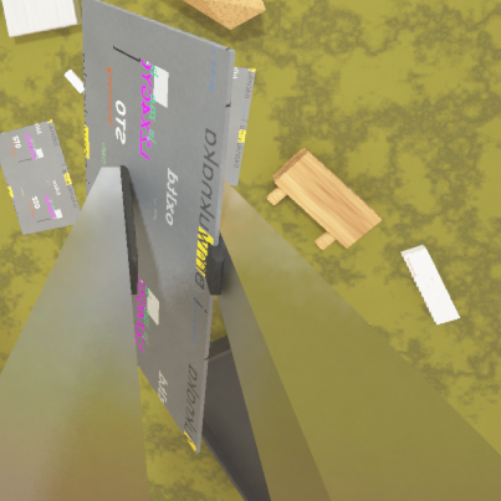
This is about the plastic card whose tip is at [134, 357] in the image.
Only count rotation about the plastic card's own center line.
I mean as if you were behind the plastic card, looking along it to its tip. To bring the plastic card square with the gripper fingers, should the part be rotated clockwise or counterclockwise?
Clockwise
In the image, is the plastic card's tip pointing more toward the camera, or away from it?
Away
